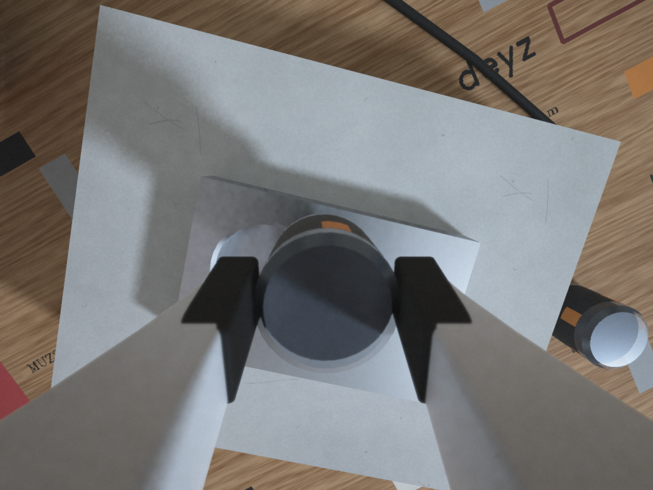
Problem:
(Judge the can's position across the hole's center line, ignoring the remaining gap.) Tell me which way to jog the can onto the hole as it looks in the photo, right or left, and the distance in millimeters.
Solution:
Left, 17.9 millimeters
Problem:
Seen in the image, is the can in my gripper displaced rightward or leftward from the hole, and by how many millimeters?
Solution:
Rightward, 17.9 mm
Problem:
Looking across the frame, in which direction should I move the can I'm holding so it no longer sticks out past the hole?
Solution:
To the left.
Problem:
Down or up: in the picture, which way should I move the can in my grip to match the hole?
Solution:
down
